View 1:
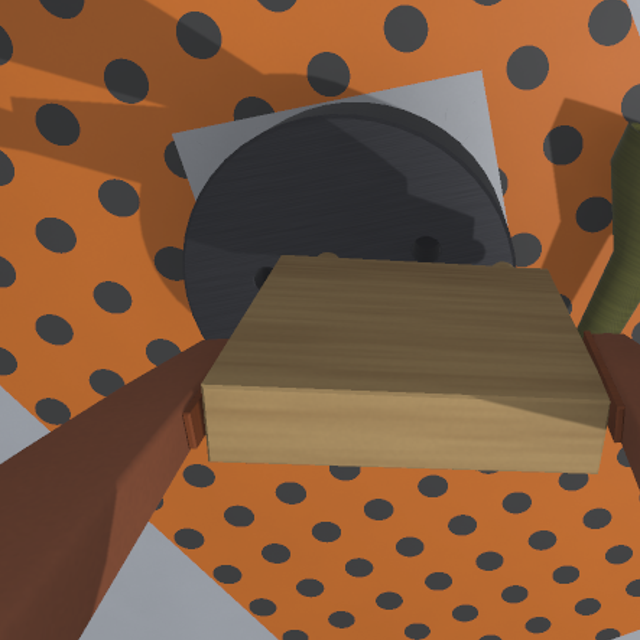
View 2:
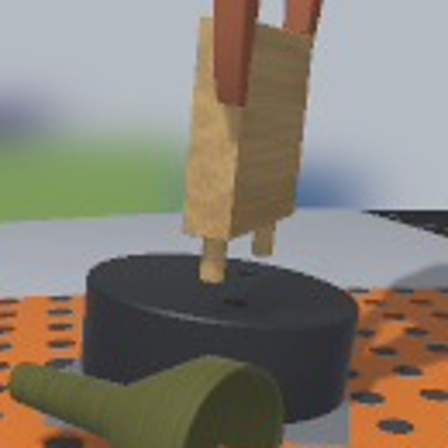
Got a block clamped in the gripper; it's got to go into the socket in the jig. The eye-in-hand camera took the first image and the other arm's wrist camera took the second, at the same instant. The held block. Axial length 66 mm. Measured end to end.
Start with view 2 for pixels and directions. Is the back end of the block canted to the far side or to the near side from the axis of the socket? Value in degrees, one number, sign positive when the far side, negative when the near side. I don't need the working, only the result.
-1

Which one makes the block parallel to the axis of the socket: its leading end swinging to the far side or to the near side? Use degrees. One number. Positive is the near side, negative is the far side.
1

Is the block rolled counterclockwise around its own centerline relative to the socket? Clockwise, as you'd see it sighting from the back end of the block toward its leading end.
no

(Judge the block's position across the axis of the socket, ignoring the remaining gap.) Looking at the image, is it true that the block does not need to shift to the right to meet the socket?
No

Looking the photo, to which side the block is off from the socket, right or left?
Left

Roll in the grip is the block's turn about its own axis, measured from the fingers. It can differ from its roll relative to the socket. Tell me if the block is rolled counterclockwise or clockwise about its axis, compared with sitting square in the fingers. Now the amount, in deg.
5° clockwise

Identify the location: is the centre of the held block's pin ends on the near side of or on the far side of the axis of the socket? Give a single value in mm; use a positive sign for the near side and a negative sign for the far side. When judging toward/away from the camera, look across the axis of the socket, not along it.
17.3

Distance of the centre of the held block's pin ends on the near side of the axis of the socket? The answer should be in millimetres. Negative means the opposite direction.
17.3
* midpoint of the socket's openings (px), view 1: (346, 265)
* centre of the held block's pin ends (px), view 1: (415, 268)
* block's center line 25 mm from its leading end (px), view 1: (414, 313)
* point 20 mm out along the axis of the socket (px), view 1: (334, 296)
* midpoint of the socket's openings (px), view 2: (242, 287)
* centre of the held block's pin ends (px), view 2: (238, 267)
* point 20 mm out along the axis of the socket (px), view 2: (251, 221)
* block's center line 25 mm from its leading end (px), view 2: (247, 177)
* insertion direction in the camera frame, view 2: [-0.09, 0.92, 0.39]
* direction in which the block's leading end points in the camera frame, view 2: [-0.08, 0.91, 0.41]
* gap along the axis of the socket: 9.5 mm
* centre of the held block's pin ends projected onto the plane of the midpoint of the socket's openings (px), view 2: (234, 300)
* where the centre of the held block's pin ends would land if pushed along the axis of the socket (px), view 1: (417, 255)

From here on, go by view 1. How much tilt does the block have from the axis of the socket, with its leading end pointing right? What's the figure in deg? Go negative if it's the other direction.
-1
